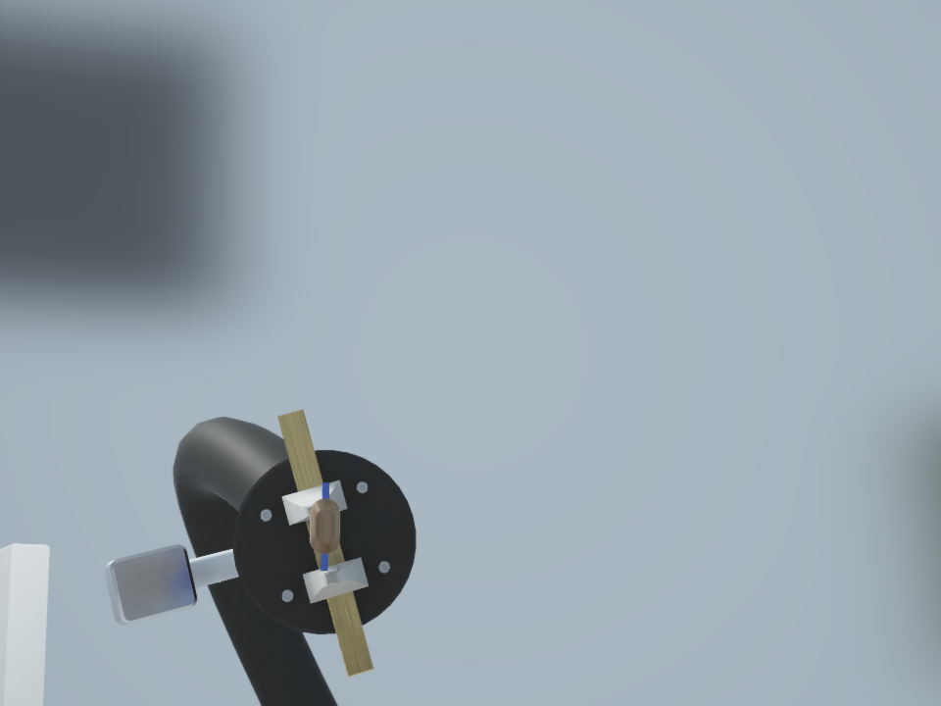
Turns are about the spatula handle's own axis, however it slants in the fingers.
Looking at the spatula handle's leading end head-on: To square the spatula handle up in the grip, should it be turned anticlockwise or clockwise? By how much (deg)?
anticlockwise, 16°
